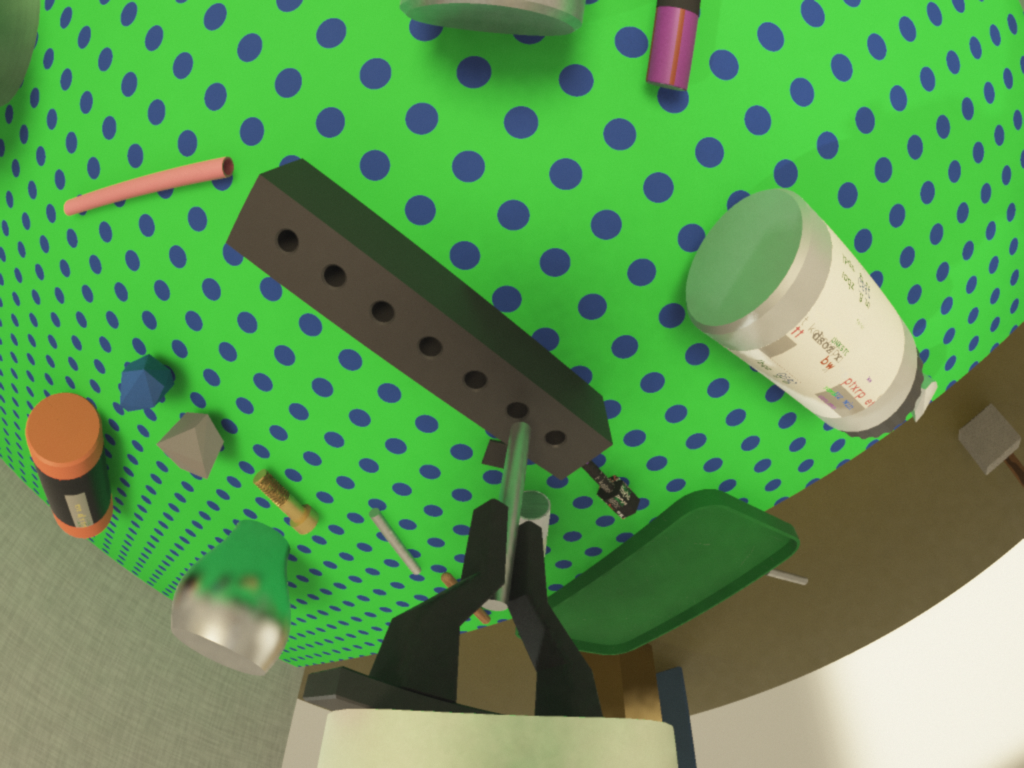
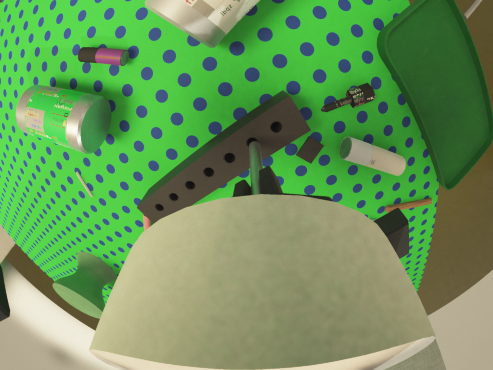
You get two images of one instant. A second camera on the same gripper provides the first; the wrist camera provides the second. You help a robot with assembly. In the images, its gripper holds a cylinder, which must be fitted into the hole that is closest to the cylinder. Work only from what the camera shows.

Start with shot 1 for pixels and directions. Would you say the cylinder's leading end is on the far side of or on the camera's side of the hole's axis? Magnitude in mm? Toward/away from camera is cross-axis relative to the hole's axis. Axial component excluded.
Far side, 1.0 mm
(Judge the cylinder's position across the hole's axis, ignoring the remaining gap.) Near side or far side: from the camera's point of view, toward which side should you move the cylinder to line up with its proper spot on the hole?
Near side
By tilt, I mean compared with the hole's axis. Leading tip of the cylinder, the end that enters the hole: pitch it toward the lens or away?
Away
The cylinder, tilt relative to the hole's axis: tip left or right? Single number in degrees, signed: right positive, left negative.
5
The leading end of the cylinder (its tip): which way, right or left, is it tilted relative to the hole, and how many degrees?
Right, 5°
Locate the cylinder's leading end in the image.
x=521, y=429
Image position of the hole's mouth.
x=517, y=411
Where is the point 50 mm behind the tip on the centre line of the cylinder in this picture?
x=502, y=549
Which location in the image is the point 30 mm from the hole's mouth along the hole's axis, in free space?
x=515, y=470
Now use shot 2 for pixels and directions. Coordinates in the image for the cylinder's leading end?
x=254, y=146
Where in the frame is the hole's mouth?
x=252, y=143
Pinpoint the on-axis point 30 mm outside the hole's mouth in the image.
x=253, y=161
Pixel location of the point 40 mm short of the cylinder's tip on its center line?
x=257, y=182
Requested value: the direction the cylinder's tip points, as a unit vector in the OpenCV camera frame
[-0.01, -0.61, 0.79]
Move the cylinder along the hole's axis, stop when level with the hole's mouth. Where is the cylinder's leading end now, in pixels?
x=254, y=141
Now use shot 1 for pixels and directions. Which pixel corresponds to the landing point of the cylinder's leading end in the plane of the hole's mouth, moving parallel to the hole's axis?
x=521, y=413
